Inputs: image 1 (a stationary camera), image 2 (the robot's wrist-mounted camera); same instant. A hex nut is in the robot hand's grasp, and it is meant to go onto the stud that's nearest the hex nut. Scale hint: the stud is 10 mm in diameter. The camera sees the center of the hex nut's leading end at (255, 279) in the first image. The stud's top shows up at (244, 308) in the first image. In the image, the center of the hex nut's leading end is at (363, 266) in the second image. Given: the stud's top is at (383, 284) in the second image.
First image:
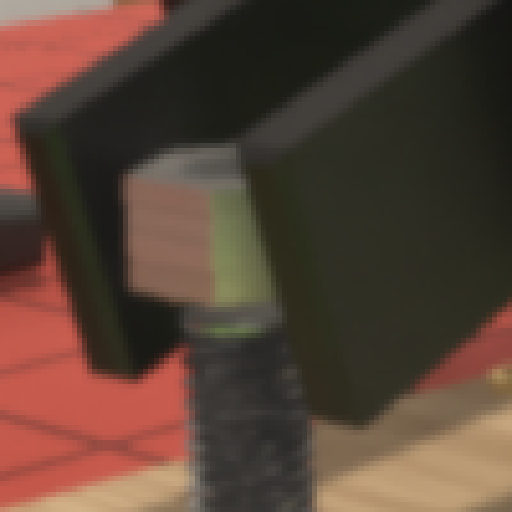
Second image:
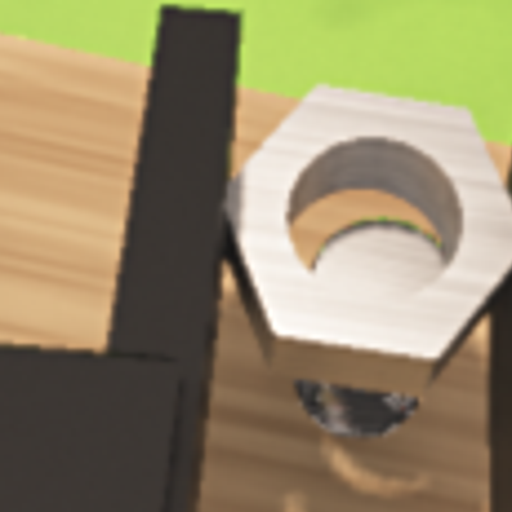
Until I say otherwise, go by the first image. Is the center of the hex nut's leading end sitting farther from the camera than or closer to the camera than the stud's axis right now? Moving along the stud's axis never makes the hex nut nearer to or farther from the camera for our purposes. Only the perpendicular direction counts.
Closer
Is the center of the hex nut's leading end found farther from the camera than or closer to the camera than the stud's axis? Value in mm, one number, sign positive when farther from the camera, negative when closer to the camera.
-1.2
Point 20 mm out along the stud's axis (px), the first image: (232, 42)
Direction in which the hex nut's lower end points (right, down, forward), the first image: [0.03, 0.99, 0.12]
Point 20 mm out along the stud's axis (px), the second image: (416, 163)
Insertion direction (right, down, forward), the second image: [-0.09, 0.44, 0.90]
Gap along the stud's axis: 2.5 mm
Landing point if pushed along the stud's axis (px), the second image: (360, 279)
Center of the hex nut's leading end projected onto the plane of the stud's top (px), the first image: (256, 311)
